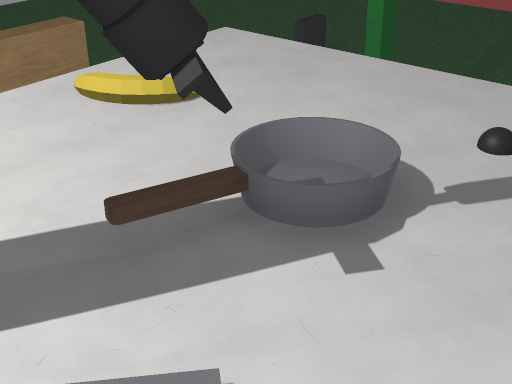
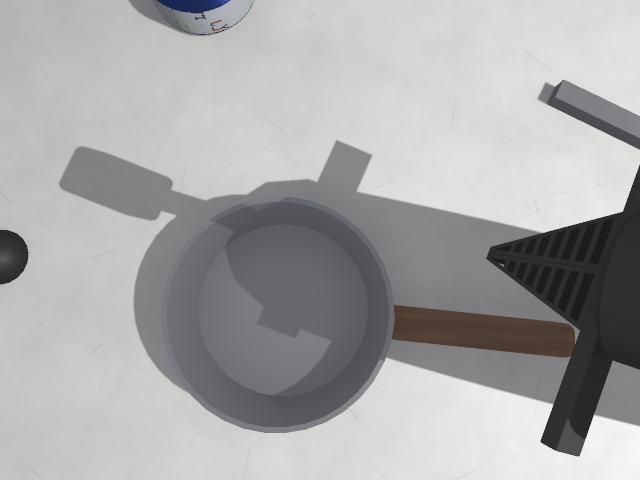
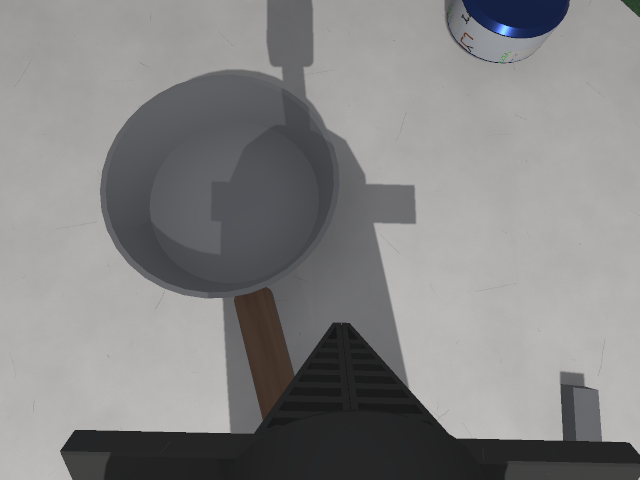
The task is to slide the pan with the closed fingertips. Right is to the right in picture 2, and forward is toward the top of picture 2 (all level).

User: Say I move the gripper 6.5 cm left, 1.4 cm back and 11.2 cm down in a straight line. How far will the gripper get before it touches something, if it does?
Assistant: About 7.9 cm
